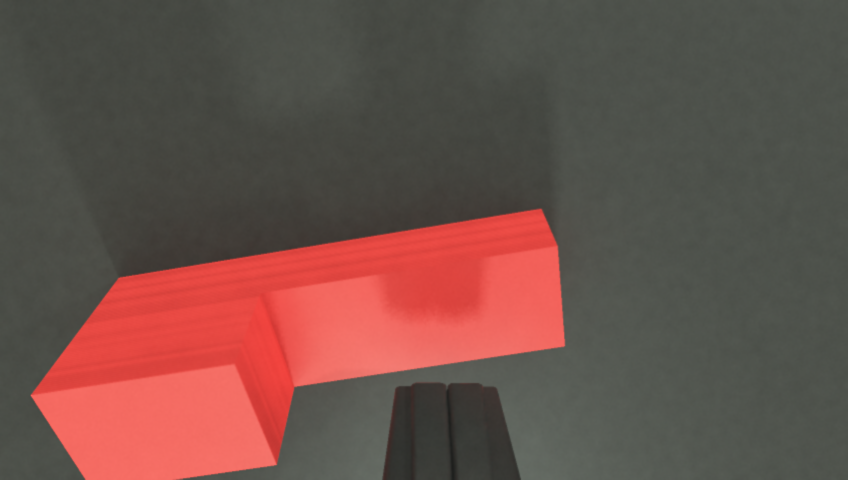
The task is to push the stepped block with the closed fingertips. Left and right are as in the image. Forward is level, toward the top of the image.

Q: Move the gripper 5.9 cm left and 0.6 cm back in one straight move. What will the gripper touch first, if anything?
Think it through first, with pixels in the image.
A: Path of the gripper's tip: (444, 412) to (168, 438)
Height above the table: 3.1 cm to 3.1 cm
After 2.2 cm, a finger hits the stepped block at (274, 464).
Answer: The stepped block
